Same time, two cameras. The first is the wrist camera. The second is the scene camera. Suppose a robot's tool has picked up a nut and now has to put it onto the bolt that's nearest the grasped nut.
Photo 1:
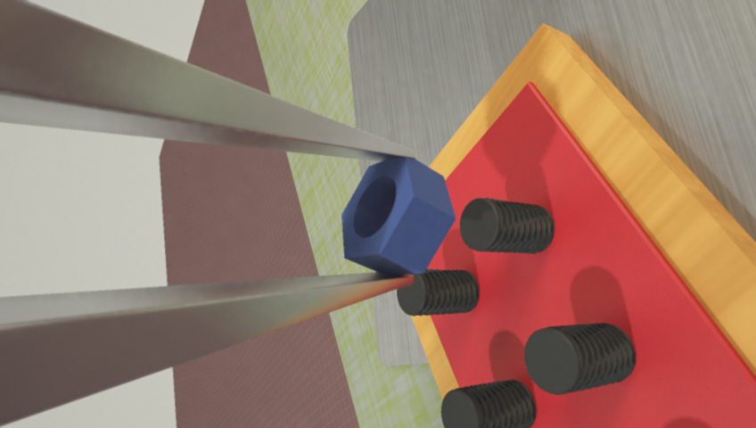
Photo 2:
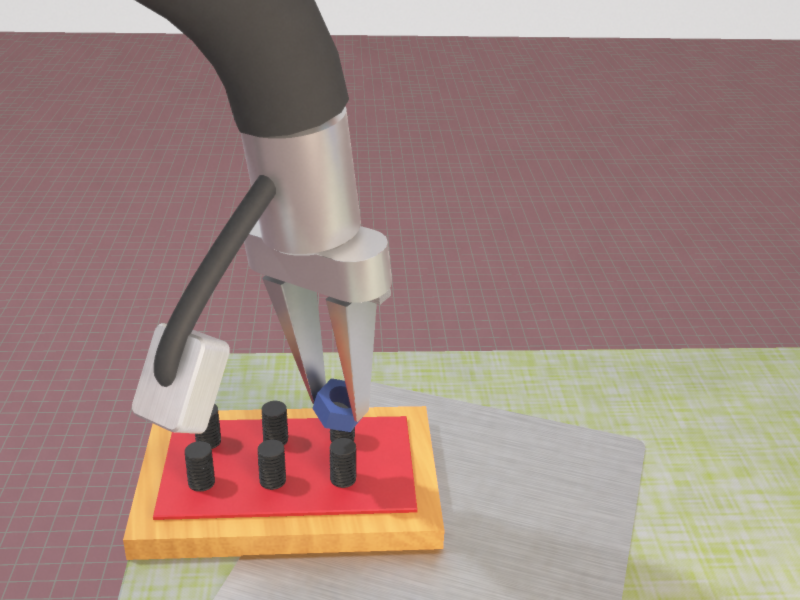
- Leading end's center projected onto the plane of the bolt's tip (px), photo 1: [481, 232]
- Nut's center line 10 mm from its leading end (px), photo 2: [341, 403]
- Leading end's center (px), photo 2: [337, 412]
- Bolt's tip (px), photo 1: [477, 224]
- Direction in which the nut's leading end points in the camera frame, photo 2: [-0.28, 0.73, 0.63]
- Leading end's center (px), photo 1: [415, 226]
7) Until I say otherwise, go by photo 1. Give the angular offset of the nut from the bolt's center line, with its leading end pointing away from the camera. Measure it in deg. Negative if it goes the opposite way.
-1
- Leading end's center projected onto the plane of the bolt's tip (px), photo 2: [338, 445]
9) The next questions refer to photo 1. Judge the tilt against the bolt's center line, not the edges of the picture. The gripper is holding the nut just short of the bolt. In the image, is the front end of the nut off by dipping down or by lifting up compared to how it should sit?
down
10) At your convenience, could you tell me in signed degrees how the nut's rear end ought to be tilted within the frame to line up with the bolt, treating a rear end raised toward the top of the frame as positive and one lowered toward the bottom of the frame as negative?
-18°
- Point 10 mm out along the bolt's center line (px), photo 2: [342, 435]
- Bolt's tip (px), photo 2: [343, 445]
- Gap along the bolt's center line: 30 mm
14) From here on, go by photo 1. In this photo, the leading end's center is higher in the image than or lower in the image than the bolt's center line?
Lower
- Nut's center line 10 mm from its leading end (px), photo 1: [391, 214]
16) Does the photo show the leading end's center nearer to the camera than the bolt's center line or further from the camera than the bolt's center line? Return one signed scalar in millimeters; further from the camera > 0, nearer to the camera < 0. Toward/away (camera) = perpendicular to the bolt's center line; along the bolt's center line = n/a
-2
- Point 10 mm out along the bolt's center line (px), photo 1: [456, 222]
